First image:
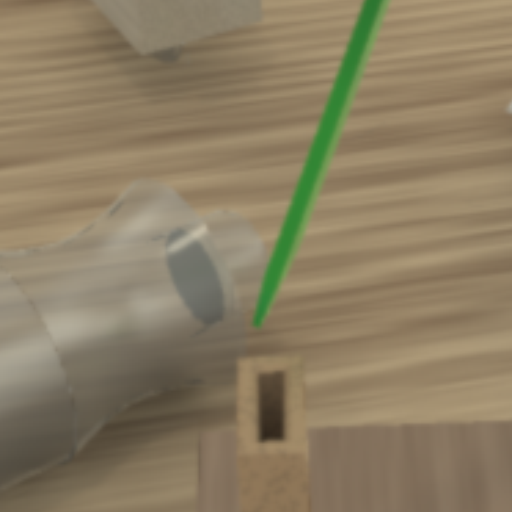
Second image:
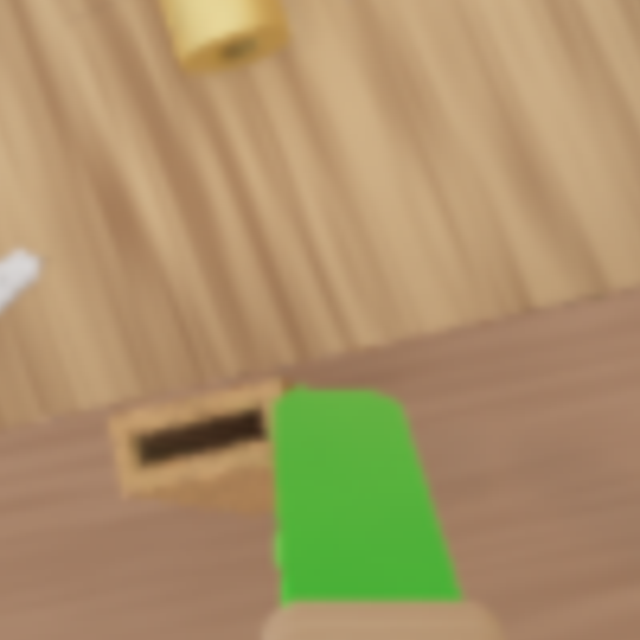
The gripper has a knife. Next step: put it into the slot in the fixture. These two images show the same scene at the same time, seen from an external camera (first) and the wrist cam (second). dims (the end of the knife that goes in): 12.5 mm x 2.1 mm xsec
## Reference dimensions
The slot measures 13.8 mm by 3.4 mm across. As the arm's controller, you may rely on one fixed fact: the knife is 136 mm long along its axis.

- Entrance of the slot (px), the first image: (270, 402)
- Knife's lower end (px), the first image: (262, 315)
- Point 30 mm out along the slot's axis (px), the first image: (258, 196)
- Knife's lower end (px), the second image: (332, 394)
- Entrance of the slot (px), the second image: (199, 436)
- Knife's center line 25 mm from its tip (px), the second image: (344, 459)
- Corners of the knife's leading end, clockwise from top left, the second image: (293, 388), (370, 389), (370, 399), (293, 398)
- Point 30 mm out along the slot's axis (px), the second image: (113, 411)
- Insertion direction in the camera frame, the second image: [0.09, 0.13, 0.99]
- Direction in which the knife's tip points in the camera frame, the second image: [-0.15, -0.19, 0.97]
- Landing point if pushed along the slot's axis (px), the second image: (336, 396)
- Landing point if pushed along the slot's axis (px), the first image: (262, 329)
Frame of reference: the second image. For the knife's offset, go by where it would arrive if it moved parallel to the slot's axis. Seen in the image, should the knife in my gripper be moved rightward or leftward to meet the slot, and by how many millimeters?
Leftward, 14.2 mm
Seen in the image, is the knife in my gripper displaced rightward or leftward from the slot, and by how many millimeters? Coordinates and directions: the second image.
Rightward, 14.2 mm
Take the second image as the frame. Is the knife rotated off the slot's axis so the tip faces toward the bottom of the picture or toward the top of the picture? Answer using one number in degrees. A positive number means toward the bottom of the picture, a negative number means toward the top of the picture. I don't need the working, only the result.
-18
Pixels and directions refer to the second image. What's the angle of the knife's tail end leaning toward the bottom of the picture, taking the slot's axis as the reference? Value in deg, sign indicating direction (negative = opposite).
18
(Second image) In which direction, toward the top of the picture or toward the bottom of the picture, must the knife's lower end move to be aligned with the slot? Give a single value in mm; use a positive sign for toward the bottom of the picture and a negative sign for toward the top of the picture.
4.0
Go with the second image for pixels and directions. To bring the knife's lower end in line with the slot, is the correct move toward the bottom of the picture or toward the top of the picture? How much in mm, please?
4.0 mm down
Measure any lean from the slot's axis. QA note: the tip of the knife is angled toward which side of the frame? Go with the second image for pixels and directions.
Left
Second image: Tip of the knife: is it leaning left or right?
Left.
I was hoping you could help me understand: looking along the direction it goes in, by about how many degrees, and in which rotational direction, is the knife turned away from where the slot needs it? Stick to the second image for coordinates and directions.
14° clockwise
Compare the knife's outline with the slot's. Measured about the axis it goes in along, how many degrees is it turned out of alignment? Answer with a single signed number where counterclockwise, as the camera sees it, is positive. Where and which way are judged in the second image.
-14 degrees
